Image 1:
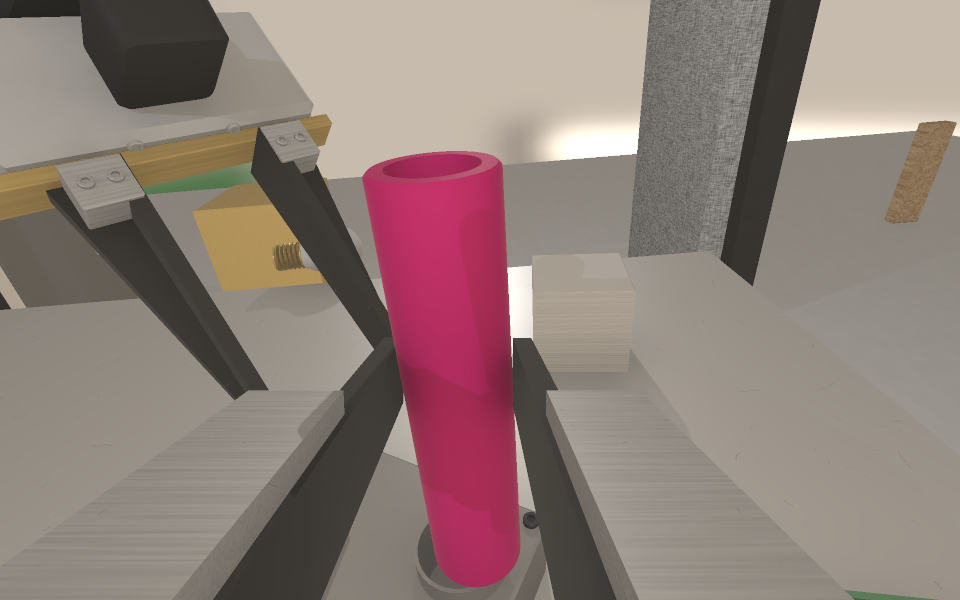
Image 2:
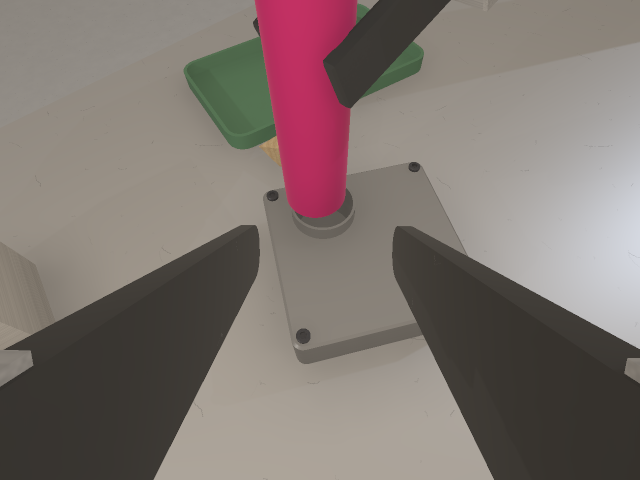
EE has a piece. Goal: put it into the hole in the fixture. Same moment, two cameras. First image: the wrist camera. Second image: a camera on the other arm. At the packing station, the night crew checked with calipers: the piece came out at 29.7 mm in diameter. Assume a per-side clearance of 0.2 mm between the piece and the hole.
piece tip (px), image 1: (477,543)
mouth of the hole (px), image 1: (460,544)
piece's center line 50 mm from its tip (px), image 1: (464,437)
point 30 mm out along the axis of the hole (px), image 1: (451,485)
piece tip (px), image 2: (315,193)
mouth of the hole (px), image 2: (323,202)
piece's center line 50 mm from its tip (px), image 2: (311,113)
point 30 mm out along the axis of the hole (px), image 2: (322,160)
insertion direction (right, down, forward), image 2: [0.02, 0.51, 0.86]
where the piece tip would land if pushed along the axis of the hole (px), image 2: (316,194)
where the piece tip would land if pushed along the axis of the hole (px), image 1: (477,545)

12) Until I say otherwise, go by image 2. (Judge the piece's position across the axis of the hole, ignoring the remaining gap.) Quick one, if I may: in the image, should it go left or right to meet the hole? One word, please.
right

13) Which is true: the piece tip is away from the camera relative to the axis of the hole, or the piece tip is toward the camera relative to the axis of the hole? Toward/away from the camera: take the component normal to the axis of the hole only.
away

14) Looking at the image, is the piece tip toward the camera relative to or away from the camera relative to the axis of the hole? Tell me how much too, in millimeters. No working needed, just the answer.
away, 5.0 mm
